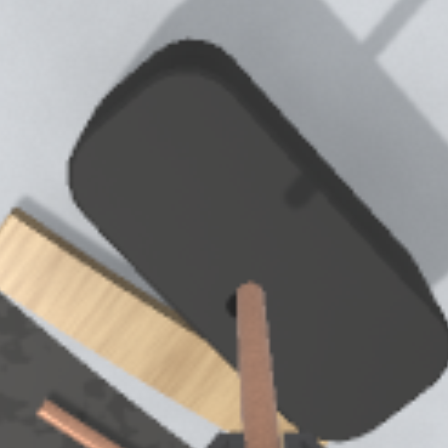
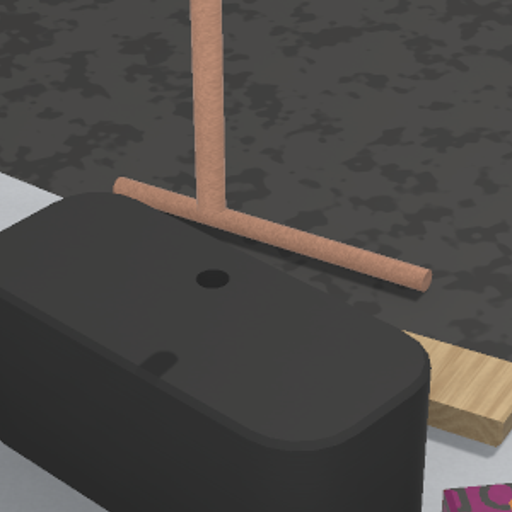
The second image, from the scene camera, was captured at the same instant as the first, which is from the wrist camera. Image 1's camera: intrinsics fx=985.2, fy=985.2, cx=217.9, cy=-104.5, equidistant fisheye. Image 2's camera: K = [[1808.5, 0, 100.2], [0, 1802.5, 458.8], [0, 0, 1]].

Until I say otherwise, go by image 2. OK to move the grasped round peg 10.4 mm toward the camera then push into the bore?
No. That move goes the wrong way. Move the grasped round peg 10.4 mm away from the camera. Then guide it straight in.
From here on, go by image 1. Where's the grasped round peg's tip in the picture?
(249,295)
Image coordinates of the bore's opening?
(241,305)
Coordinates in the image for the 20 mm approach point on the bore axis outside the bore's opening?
(244,356)
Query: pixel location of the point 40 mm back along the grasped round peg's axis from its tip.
(260,428)
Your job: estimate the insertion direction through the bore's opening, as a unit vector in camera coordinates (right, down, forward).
[0.00, 0.00, 1.00]
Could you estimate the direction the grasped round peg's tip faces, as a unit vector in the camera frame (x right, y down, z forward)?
[0.00, 0.00, 1.00]
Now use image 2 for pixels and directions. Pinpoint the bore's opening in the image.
(212,278)
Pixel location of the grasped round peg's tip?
(211,207)
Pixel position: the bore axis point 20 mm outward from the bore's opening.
(209,167)
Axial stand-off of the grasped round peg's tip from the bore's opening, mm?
19.5 mm
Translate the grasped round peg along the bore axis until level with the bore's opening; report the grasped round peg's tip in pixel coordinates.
(214,317)
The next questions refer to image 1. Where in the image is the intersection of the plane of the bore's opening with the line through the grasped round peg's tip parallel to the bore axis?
(246,250)
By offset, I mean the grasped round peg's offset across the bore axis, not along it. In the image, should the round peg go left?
Yes
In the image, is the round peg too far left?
No
